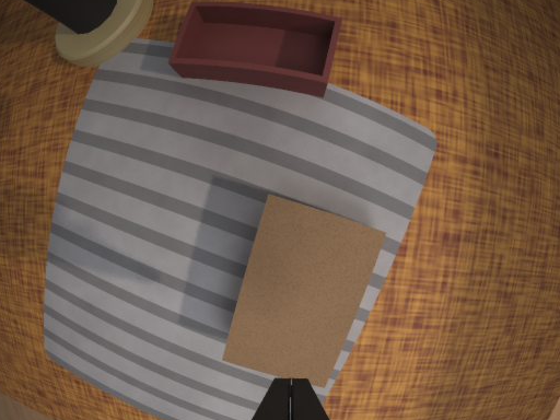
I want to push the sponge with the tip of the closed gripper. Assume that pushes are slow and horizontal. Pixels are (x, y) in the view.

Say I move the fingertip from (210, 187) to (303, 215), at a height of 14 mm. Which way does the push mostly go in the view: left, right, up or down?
right

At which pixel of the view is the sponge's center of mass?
(299, 293)

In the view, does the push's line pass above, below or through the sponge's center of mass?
Above it

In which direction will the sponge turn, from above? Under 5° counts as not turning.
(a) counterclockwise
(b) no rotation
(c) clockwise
c
